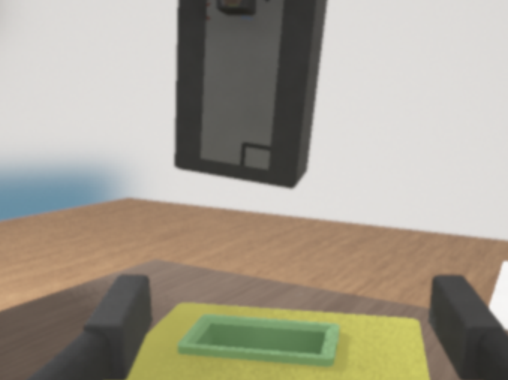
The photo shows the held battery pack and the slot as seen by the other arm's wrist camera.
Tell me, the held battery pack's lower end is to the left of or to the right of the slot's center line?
Left
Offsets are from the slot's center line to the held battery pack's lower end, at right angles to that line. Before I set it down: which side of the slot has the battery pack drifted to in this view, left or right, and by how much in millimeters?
Left, 6.2 millimeters
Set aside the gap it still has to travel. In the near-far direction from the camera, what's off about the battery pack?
It's too near the camera.
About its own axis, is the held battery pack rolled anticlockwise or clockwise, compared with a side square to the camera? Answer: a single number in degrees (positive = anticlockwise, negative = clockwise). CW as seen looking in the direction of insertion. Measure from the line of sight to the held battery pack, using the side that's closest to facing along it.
-17
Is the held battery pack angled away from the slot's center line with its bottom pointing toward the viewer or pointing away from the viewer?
Away
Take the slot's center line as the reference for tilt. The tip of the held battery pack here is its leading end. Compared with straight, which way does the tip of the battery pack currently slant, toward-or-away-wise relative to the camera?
Away from the camera
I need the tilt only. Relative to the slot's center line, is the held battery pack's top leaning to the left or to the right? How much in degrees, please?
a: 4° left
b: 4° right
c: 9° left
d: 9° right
b
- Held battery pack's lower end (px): [241, 172]
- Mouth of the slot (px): [261, 334]
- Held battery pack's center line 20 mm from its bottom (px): [246, 106]
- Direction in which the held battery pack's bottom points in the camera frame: [-0.09, 0.91, 0.40]
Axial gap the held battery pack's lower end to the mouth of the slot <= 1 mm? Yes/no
No
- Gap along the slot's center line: 53.3 mm
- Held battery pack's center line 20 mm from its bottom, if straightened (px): [241, 104]
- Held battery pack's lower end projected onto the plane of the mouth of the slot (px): [242, 337]
